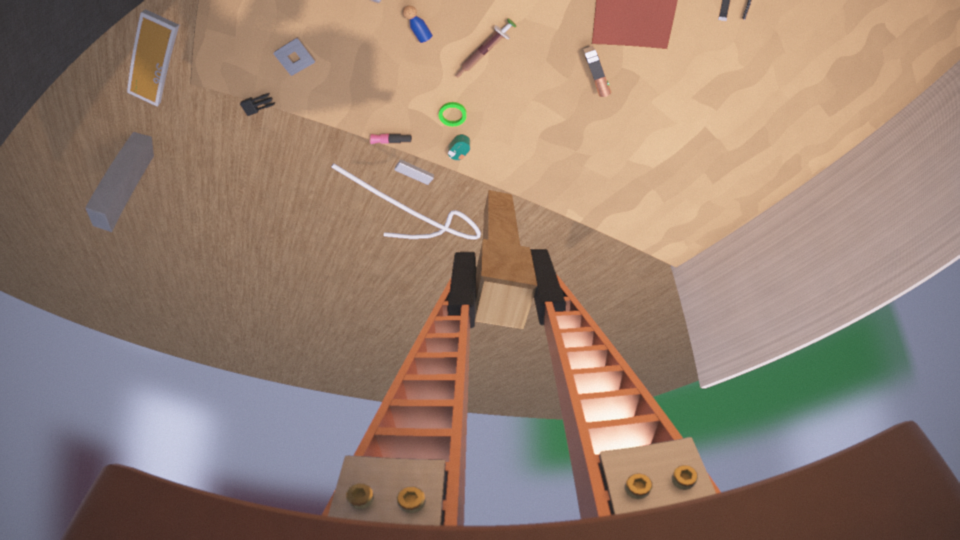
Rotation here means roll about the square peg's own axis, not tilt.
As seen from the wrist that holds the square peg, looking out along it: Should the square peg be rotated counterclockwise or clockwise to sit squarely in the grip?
Counterclockwise

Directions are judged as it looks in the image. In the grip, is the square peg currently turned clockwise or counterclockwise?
Clockwise

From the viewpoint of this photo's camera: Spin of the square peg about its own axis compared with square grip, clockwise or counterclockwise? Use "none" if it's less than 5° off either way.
Clockwise

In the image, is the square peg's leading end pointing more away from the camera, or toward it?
Away

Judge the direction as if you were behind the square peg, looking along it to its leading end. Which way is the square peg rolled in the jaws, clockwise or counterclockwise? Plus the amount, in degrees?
13.2° clockwise
